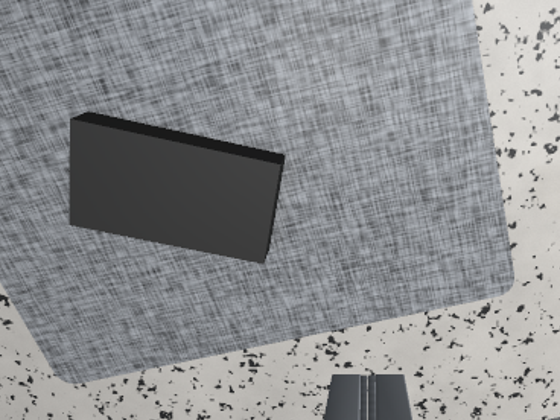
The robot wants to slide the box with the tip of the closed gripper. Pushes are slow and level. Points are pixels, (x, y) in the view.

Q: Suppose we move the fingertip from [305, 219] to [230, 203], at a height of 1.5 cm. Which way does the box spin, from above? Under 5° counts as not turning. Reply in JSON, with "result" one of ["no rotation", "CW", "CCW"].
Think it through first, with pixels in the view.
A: In the view, it goes mostly left.
The center of mass is at [178, 189]. Projected to the push's height, it's at [175, 192].
The push's line passes through the center of mass.
Pushing left, through the center of mass, slides it with almost no turn.
Answer: {"result": "no rotation"}
